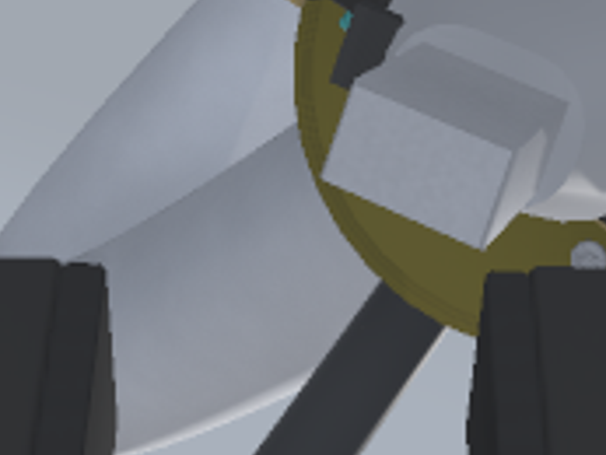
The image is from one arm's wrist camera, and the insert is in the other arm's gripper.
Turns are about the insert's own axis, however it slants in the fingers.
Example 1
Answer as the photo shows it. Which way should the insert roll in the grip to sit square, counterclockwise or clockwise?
clockwise
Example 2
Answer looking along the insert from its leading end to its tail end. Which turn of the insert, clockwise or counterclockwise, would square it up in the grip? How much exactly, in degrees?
clockwise, 14 degrees
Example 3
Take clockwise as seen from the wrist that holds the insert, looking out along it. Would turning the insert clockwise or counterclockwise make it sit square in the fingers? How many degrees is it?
counterclockwise, 14 degrees
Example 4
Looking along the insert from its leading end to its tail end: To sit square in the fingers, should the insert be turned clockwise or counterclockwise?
clockwise
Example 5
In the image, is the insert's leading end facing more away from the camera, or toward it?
toward
